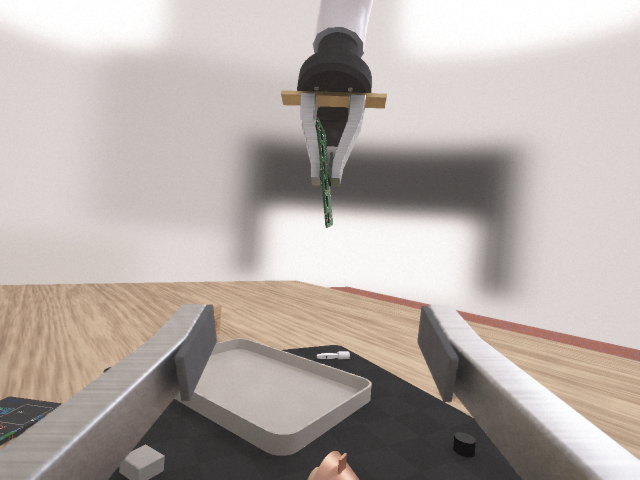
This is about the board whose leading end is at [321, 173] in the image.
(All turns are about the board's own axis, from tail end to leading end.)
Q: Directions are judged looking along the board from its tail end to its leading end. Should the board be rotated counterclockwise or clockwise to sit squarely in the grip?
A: Counterclockwise
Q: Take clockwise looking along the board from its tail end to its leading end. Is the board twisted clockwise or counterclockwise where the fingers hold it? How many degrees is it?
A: Clockwise, 8°
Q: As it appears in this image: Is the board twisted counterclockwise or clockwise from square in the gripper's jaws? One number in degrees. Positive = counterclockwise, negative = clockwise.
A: +8
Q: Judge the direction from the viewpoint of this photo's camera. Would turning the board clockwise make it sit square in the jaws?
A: Yes
